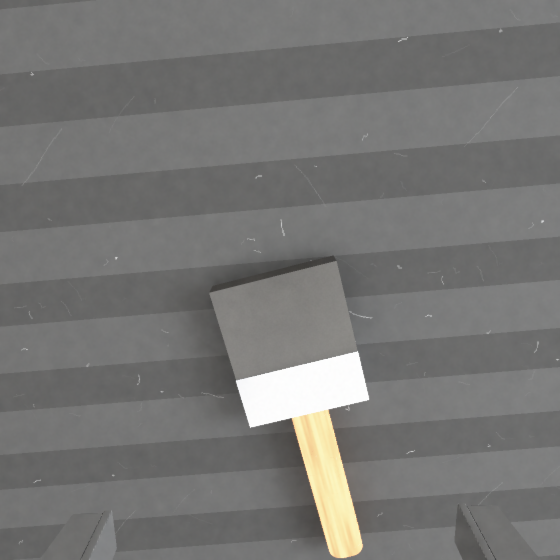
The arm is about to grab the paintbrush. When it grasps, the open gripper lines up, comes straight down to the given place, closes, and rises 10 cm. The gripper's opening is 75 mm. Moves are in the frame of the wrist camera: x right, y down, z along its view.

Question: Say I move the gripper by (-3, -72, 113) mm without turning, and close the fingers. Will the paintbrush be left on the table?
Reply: Yes

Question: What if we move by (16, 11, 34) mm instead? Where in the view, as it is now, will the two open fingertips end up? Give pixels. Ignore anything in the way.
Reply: (209, 506) and (467, 500)

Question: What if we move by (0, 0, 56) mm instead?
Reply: (172, 441) and (394, 436)
